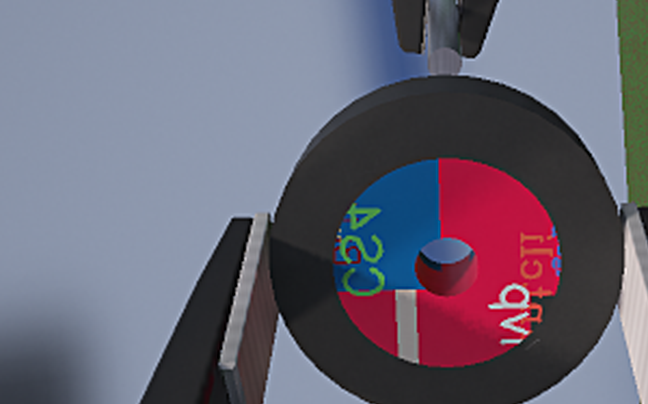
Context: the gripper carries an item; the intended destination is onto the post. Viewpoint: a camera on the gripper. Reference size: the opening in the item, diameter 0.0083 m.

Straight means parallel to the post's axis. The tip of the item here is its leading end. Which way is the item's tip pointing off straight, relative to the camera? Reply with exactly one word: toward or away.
away

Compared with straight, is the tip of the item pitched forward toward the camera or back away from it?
The tip is pitched back away from the camera.

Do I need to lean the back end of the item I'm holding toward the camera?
No.

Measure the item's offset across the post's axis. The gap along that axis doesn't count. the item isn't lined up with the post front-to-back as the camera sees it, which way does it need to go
back, away from the camera
